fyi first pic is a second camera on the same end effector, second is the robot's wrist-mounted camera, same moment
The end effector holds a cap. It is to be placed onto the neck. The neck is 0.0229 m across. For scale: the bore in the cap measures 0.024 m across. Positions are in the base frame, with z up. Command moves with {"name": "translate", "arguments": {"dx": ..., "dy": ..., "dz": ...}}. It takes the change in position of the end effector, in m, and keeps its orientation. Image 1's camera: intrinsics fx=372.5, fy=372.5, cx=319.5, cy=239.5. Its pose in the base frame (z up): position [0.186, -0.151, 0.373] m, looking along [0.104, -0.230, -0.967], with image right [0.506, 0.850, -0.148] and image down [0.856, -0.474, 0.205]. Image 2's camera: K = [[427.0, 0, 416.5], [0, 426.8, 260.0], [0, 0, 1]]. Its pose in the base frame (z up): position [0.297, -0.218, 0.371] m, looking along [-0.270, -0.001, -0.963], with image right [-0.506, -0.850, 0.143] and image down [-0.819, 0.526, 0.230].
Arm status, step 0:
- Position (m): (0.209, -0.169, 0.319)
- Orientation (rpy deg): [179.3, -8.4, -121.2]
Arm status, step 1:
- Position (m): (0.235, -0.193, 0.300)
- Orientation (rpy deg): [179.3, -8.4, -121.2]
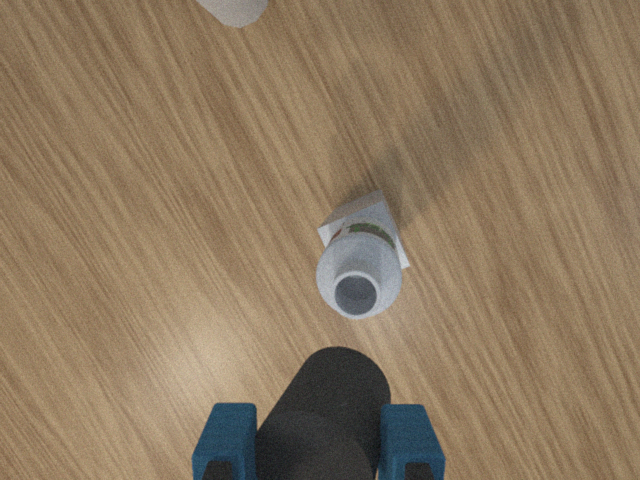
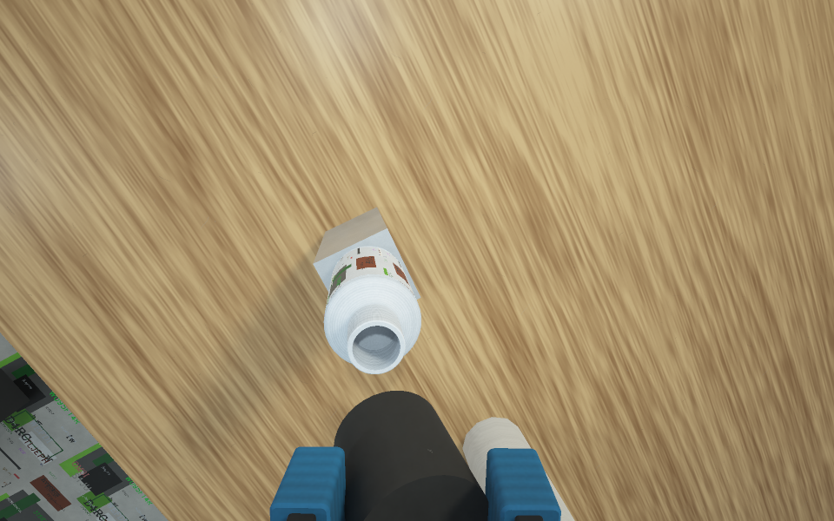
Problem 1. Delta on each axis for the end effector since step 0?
(0.026, -0.024, -0.019)
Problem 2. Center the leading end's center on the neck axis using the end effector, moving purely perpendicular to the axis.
{"name": "translate", "arguments": {"dx": -0.004, "dy": 0.002, "dz": 0.000}}
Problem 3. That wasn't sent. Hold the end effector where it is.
{"name": "translate", "arguments": {"dx": 0.000, "dy": 0.000, "dz": 0.000}}
